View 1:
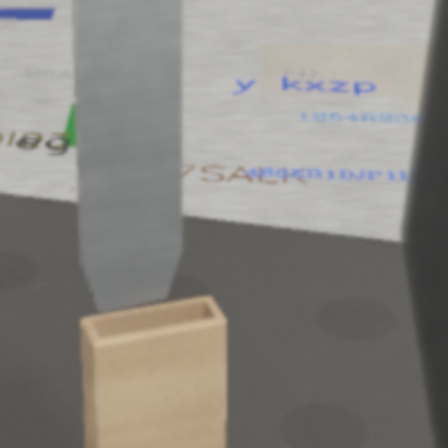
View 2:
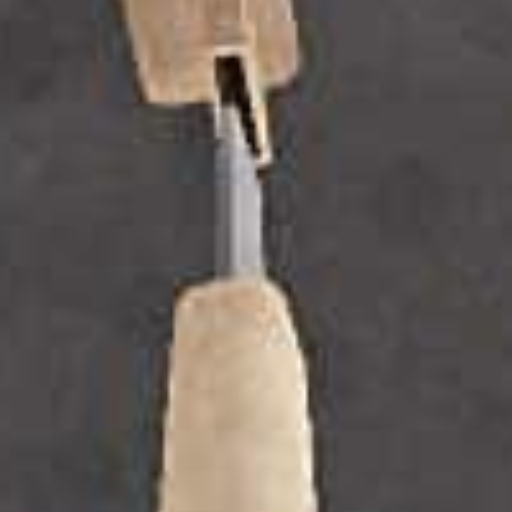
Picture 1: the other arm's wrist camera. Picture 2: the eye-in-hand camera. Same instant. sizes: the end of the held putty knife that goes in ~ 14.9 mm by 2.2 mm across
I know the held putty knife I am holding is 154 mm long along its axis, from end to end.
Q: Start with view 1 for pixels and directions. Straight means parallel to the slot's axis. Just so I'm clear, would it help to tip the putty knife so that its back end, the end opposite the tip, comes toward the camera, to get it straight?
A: Yes

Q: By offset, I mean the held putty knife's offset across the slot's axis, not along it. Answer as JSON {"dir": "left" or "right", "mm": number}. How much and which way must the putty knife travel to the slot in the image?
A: {"dir": "right", "mm": 3.1}

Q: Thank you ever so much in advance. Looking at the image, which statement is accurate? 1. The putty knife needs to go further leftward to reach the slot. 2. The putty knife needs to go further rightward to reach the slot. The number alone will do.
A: 2

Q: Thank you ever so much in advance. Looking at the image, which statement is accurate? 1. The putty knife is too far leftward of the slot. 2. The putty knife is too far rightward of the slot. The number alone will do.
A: 1

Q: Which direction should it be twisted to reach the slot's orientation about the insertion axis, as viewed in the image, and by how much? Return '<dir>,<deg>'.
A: clockwise,5.3

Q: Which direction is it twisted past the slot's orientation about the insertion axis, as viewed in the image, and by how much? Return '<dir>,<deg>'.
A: counterclockwise,5.3
